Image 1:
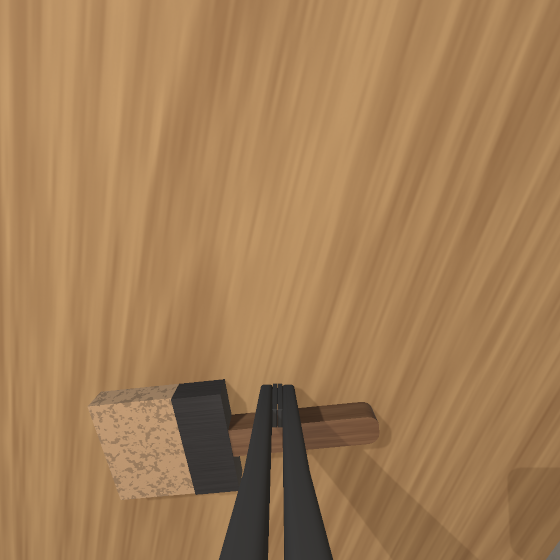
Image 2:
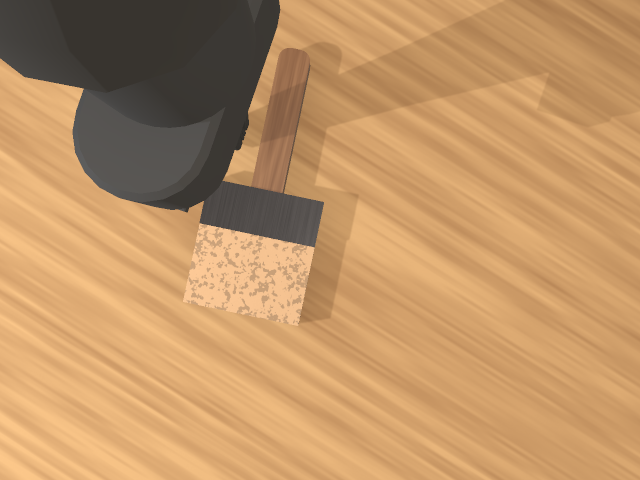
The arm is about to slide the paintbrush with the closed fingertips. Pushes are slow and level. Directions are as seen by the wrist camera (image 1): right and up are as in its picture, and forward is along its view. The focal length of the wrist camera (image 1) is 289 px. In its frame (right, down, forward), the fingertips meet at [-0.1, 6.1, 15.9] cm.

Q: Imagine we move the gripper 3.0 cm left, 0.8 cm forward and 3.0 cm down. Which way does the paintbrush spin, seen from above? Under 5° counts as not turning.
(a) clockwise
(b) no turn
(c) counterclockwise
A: a

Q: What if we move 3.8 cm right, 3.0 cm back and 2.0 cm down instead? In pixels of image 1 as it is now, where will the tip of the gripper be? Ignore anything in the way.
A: [361, 462]
